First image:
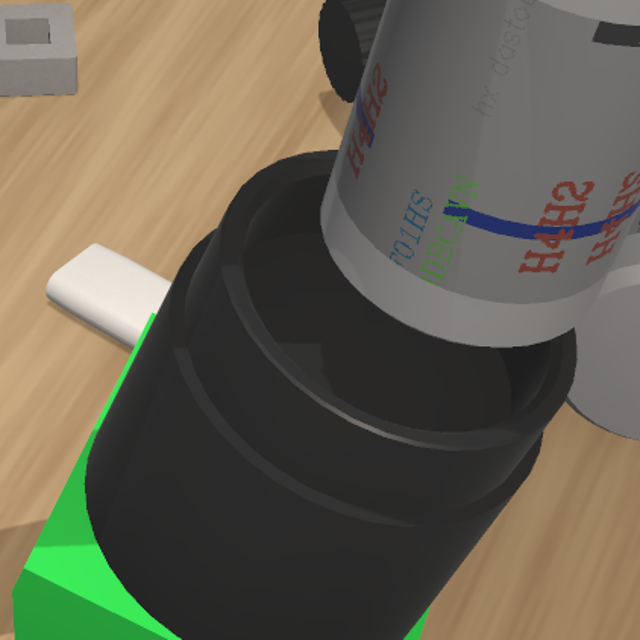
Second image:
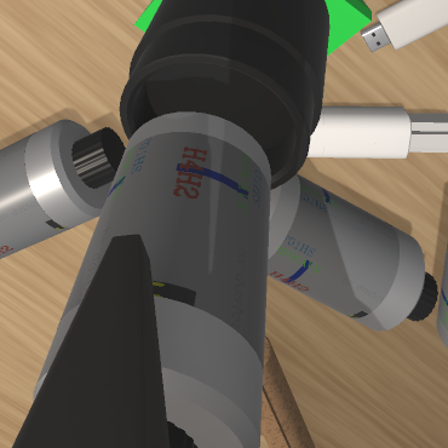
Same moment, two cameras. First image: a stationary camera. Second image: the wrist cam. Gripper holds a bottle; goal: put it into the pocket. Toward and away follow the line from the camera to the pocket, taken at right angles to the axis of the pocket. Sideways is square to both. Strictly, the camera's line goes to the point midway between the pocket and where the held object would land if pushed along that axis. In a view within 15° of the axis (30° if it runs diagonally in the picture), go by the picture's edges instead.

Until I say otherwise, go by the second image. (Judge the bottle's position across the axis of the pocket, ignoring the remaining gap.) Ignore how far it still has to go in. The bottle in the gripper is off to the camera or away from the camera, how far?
Away from the camera, 3.3 mm.

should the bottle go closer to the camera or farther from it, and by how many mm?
closer to the camera, 3.3 mm

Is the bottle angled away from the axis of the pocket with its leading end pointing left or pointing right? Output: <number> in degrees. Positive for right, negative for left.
-4

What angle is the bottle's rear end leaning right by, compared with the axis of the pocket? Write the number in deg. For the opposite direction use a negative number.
4

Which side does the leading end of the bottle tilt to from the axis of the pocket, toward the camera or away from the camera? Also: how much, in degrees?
Away, 8°

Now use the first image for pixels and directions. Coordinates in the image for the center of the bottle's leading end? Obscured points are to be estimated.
(457, 253)

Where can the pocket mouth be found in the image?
(403, 292)

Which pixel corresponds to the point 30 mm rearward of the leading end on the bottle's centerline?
(532, 63)

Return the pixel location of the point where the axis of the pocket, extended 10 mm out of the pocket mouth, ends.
(435, 240)

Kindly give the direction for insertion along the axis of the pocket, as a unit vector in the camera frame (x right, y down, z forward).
[-0.34, 0.55, 0.76]

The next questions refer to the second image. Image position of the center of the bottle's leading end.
(197, 166)

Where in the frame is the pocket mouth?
(210, 132)

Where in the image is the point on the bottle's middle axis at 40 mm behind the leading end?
(167, 311)

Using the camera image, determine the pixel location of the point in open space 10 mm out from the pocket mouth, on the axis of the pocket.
(201, 161)

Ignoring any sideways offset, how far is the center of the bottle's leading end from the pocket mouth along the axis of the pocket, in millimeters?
9.1 mm

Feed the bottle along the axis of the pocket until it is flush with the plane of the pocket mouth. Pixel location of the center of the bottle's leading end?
(205, 139)

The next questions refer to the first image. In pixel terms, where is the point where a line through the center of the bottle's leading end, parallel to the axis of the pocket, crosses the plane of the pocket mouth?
(427, 300)

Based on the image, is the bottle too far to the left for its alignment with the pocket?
No

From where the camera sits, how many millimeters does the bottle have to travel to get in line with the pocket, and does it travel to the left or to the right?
3.2 mm, to the left
